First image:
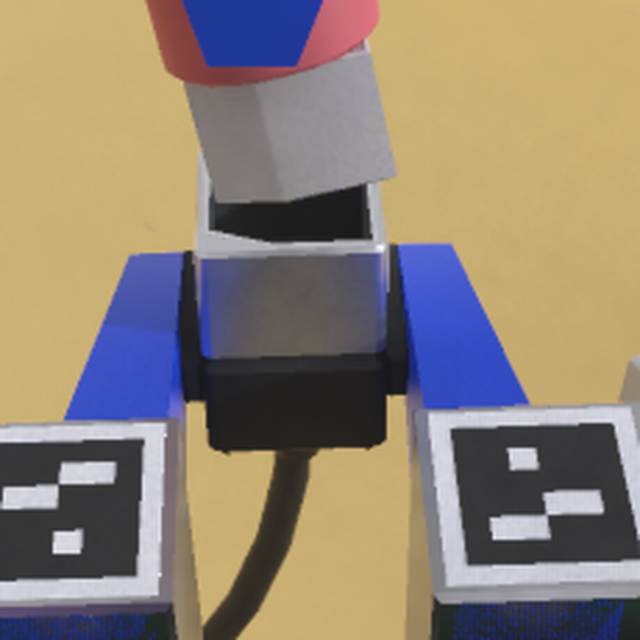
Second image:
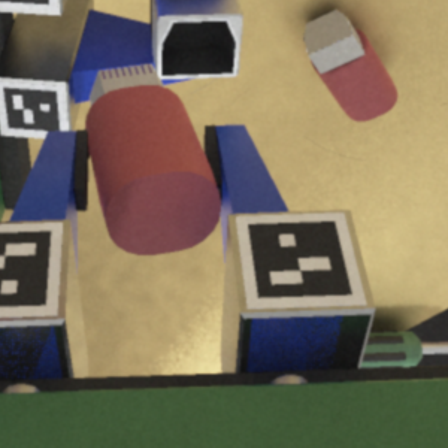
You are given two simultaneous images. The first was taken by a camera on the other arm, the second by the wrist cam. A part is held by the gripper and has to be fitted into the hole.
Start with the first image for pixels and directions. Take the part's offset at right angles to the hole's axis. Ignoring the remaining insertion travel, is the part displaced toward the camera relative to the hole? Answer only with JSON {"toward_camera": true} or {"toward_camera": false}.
{"toward_camera": true}
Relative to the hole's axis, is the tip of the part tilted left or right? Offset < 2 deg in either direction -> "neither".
Right
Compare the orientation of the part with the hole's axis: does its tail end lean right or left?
Left
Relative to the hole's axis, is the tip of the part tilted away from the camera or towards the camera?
Towards
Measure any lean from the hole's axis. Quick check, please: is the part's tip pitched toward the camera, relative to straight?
Yes
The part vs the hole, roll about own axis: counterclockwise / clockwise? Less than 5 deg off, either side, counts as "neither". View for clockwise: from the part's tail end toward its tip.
neither
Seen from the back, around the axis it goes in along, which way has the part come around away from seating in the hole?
Counterclockwise
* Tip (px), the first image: (301, 155)
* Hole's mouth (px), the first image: (288, 193)
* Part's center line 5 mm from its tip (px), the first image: (287, 96)
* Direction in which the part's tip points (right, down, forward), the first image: [0.23, 0.87, 0.44]
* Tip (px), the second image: (127, 96)
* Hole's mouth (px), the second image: (198, 48)
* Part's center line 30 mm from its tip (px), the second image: (153, 181)
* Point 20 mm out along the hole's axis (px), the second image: (208, 111)
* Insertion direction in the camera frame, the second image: [-0.05, -0.64, 0.77]
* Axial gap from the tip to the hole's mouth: 13.5 mm
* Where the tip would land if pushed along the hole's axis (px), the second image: (125, 55)
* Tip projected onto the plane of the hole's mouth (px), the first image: (306, 297)
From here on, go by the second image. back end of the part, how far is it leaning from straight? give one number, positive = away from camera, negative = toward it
-10°
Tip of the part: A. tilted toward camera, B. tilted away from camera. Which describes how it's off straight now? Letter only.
B
